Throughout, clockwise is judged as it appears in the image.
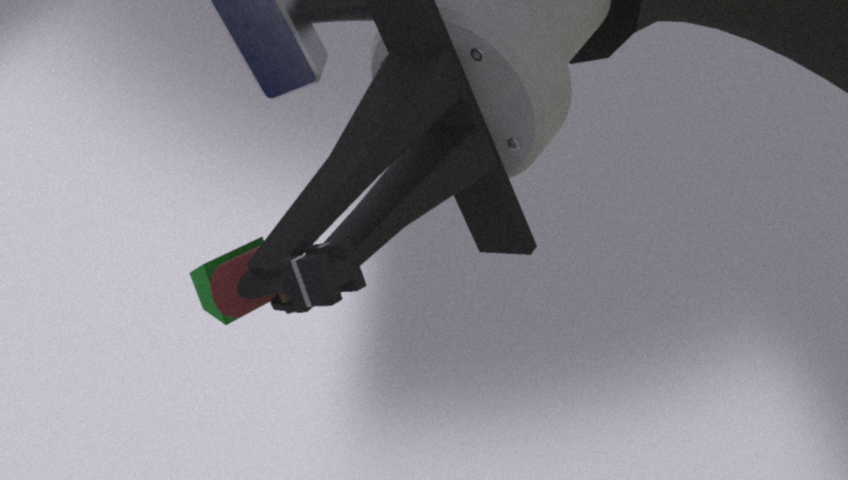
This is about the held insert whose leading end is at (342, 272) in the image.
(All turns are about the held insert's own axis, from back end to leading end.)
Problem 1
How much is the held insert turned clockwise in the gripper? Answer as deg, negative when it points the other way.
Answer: 18
